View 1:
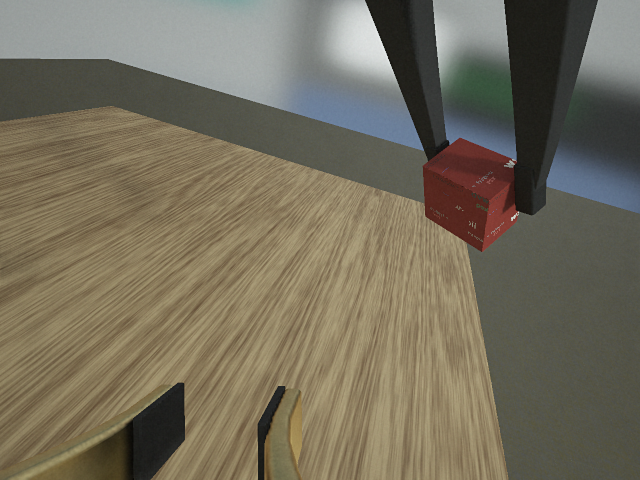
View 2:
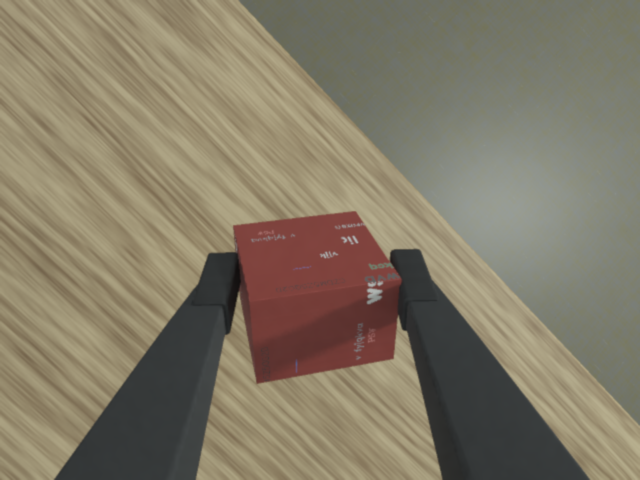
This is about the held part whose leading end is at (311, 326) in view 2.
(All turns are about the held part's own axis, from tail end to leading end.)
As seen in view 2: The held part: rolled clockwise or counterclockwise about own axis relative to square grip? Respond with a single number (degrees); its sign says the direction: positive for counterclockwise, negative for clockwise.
13
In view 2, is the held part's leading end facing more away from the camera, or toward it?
away
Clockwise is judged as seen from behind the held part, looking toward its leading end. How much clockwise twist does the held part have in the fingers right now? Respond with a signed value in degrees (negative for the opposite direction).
-13
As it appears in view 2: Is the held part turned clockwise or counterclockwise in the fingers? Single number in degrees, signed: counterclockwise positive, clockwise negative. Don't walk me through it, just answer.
13
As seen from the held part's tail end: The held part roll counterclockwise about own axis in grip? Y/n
yes
